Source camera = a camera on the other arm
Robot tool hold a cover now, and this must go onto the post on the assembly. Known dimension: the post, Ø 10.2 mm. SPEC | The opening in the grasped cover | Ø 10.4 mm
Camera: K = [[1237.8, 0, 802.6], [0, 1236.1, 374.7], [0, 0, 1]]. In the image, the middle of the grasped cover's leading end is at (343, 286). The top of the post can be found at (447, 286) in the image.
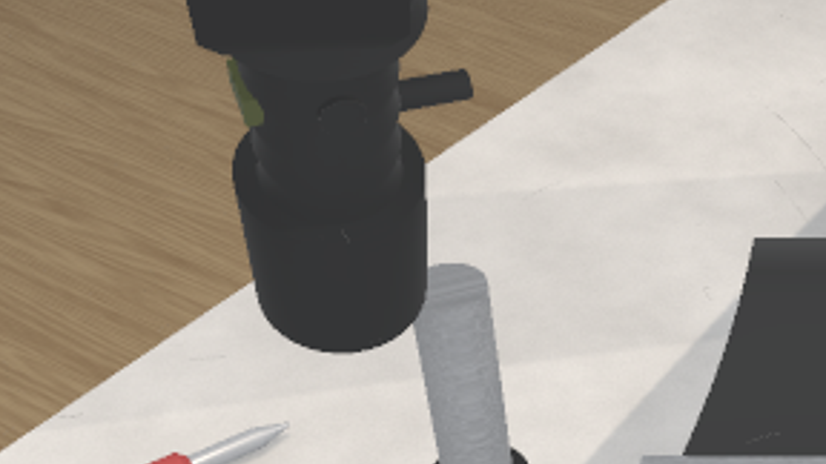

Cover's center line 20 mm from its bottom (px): (332, 179)
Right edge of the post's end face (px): (487, 280)
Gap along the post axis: 8 mm
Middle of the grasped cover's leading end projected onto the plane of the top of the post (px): (355, 336)
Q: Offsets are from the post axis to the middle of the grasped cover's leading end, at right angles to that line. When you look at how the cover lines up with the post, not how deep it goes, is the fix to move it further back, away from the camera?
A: Yes
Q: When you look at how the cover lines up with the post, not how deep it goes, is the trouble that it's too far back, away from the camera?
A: No
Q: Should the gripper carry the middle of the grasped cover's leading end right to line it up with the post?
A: Yes
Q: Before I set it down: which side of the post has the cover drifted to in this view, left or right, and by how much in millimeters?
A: Left, 12 millimeters
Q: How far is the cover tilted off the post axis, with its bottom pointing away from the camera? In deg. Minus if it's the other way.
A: 19
